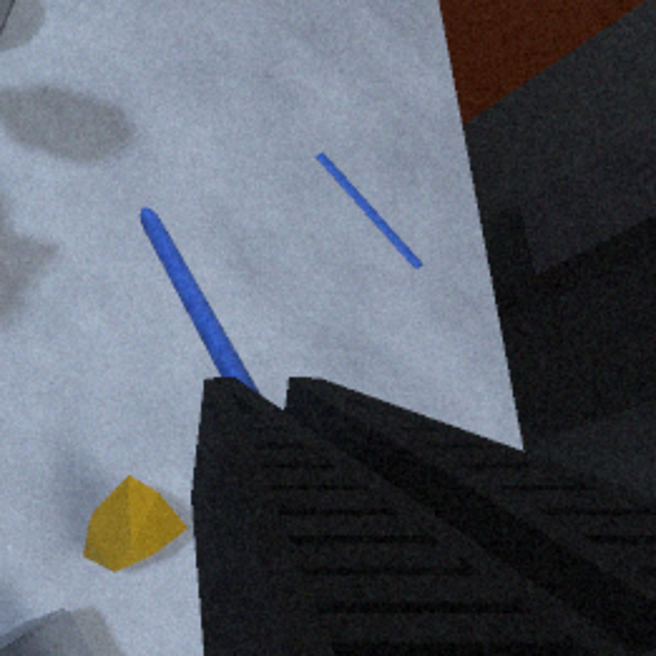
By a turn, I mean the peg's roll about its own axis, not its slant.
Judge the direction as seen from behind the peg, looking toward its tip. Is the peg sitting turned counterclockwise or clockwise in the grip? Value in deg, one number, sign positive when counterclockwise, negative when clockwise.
32
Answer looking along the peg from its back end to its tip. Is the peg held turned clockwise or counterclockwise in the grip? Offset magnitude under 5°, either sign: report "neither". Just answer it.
Counterclockwise
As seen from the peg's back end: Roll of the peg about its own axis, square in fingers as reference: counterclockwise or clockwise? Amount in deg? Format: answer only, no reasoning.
32° counterclockwise
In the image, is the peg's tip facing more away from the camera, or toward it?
Away
